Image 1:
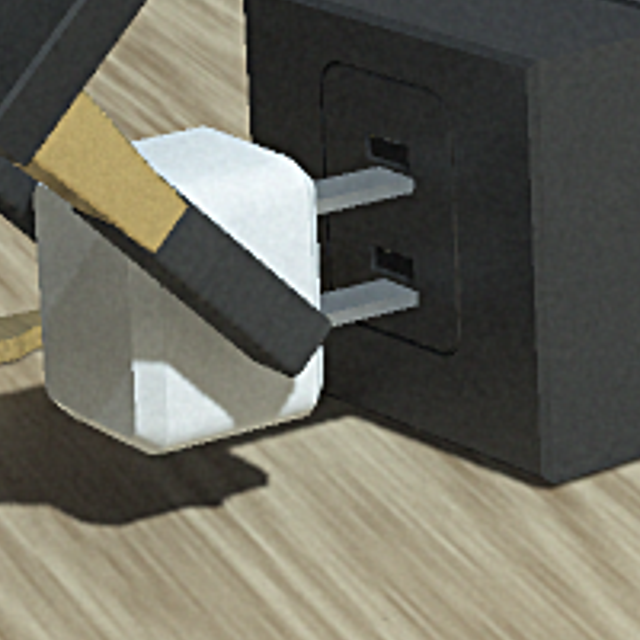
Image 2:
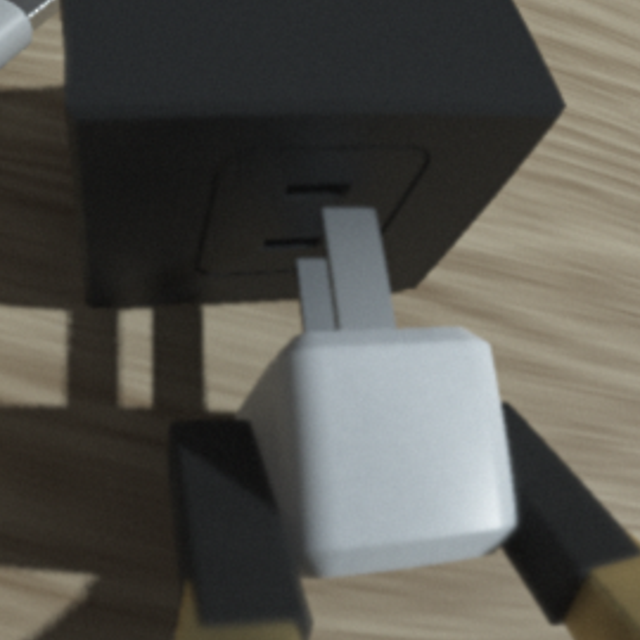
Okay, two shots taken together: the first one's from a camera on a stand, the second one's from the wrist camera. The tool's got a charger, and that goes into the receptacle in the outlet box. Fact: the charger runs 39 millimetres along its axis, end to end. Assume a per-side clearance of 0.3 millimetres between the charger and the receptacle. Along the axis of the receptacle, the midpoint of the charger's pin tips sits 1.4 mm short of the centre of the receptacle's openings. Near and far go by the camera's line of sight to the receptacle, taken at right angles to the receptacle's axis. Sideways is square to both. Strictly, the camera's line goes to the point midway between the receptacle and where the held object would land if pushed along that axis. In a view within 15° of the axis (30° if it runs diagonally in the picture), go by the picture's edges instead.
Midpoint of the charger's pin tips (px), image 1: [401, 235]
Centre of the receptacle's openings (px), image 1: [389, 208]
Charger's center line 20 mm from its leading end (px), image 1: [243, 272]
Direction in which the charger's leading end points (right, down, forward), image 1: [0.77, -0.16, 0.61]
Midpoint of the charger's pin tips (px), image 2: [331, 235]
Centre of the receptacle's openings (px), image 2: [303, 219]
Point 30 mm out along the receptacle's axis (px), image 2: [345, 473]
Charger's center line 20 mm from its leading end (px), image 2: [353, 396]
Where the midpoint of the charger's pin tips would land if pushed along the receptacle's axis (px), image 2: [329, 225]
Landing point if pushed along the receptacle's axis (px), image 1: [411, 232]

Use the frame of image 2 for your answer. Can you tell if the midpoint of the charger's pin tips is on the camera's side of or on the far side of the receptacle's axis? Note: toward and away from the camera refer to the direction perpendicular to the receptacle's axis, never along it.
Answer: Far side

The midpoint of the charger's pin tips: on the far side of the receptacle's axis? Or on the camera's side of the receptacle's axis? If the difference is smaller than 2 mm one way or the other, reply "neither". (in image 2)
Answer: Far side

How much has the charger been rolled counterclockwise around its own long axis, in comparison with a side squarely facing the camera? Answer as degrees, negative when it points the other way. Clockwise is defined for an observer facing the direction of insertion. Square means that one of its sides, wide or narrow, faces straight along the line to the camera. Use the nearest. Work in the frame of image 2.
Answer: -20

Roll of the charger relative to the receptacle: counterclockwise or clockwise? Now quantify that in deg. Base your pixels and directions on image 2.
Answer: 0°

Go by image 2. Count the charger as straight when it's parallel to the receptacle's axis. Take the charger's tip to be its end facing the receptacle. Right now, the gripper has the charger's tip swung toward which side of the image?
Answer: Right

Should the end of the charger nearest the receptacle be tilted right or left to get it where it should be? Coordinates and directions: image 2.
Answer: left

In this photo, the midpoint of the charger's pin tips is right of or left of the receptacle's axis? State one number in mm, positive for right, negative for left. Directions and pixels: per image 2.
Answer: +3.0

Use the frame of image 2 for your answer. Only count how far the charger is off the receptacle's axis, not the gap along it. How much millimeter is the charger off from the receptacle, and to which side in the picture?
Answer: 3.0 mm to the right

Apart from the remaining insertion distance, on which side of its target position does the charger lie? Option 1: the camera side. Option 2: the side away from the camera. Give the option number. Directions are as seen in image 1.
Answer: 1

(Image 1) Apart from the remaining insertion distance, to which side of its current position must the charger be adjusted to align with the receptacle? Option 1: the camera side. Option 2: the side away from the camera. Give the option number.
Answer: 2

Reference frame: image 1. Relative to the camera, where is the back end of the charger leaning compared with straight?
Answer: Away from the camera
